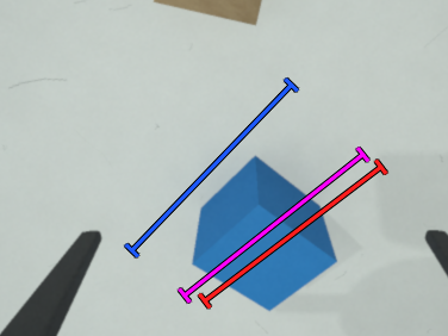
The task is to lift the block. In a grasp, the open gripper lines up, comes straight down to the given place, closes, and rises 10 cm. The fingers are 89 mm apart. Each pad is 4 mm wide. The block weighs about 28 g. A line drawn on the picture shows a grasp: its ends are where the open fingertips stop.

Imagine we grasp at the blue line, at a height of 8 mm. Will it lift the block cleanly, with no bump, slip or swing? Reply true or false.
false
